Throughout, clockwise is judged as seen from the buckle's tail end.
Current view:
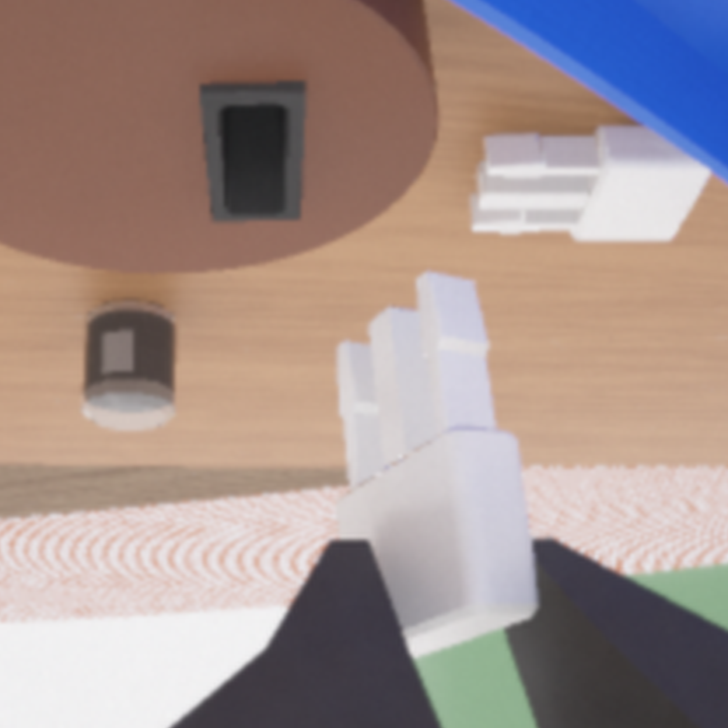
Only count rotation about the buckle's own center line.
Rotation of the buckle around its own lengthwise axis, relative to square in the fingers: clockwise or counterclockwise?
clockwise
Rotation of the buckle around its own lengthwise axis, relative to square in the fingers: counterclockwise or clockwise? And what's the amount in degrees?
clockwise, 26°
